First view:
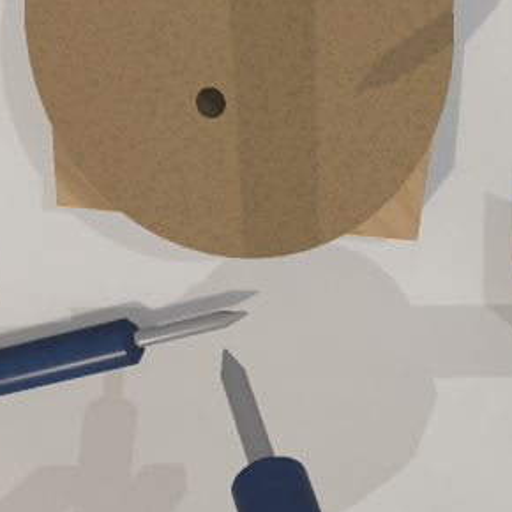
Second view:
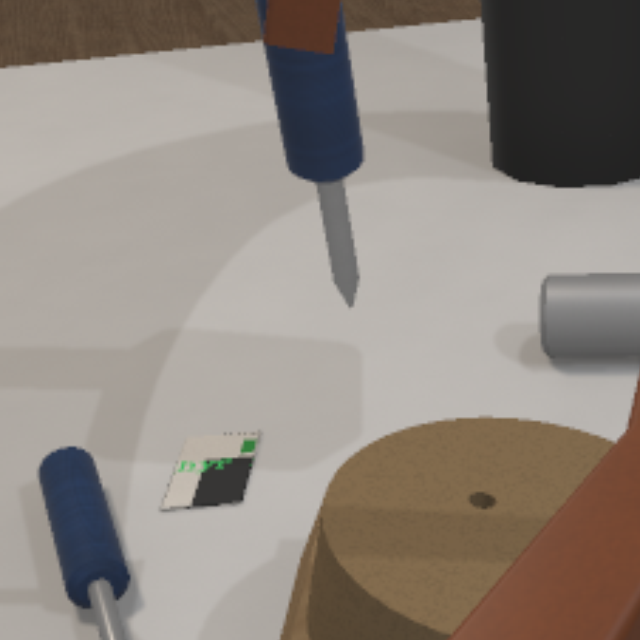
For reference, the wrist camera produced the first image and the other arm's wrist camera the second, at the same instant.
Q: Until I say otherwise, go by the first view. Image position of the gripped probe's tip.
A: [224, 350]

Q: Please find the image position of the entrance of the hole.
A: [210, 102]

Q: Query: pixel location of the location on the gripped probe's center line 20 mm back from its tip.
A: [249, 423]

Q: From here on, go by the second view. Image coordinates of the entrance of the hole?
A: [482, 500]

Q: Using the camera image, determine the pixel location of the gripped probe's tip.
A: [351, 306]

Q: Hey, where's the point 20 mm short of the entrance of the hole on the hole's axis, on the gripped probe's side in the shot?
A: [498, 417]

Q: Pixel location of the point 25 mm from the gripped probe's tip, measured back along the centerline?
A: [333, 202]

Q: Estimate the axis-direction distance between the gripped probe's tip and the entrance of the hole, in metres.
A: 0.0435

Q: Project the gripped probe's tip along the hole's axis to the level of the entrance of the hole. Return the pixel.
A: [322, 502]

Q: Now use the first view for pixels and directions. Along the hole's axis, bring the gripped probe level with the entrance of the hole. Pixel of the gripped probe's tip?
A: [239, 258]

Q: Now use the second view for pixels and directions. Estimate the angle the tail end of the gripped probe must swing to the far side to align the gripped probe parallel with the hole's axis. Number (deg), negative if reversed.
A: 17

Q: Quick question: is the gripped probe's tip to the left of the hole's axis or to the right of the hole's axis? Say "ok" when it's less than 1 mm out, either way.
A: Left

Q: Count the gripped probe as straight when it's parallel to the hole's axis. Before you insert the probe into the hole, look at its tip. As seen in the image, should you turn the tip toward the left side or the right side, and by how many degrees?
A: The left side, 12 degrees

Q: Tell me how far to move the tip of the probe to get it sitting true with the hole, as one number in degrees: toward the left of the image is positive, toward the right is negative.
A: 12°

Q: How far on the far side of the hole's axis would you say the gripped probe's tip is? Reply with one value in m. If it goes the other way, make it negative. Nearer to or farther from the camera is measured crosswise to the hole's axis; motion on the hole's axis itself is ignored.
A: -0.0073

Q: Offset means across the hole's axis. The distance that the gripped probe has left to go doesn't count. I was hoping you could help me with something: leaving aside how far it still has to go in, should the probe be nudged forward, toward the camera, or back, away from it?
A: back

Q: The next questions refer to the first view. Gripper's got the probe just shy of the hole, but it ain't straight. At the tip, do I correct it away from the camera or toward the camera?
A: Away

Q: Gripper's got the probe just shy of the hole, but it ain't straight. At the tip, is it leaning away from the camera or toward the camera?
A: Toward
